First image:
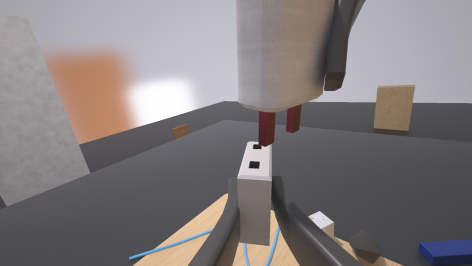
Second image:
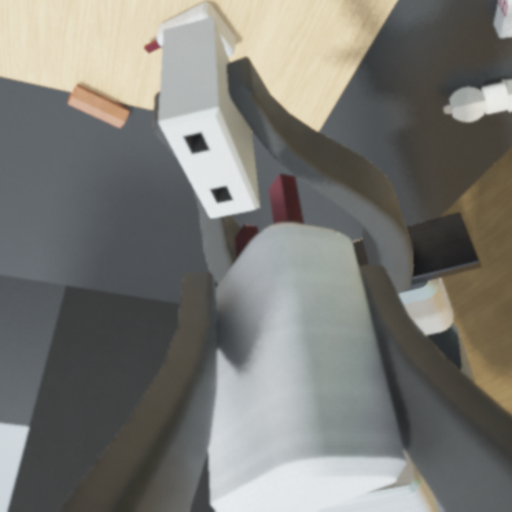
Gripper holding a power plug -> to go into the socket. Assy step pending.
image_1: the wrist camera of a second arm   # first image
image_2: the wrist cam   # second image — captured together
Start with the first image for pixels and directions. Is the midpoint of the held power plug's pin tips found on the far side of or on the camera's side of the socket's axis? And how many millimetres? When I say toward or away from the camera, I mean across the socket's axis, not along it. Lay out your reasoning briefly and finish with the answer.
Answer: The first image: tip at (280, 137), socket at (255, 154)
The second image: tip at (262, 207), socket at (209, 170)
Let g be the gap along the axis, d the offset away from the first image's camera, and s the offset to the right in the first image
s ≈ 12.0 mm
In the first image it looks 8.6 mm out along the axis: 0.9 g + 0.43 d - 0.03 s = 8.6
In the second image it looks 9.5 mm out along the axis: 0.77 g - 0.62 d - 0.18 s = 9.5
Solving: g = 11.9 mm, d = -4.0 mm
So: Camera's side, 4.0 mm
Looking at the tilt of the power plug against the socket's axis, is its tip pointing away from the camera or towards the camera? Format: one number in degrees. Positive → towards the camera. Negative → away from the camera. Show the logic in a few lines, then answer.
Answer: If it were straight, the power plug would be seen about 69° from end-on
It's seen about 68° from end-on
Its back end leans 69 - 68 = 1° towards the camera, so its tip points away from the camera
So: -1
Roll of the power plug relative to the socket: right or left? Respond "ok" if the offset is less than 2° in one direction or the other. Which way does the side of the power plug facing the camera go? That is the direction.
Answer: Left
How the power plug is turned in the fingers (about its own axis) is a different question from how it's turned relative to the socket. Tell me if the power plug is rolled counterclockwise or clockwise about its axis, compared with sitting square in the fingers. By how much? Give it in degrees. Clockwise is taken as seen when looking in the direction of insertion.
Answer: Clockwise, 23°
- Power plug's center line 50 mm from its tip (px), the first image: (287, 19)
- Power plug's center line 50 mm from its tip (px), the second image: (291, 427)
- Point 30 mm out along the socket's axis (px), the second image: (213, 273)
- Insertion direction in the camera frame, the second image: [-0.04, -0.73, 0.68]
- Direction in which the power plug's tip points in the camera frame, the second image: [-0.06, -0.75, 0.66]
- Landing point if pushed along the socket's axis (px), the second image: (258, 170)
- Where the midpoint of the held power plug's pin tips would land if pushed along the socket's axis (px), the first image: (279, 159)
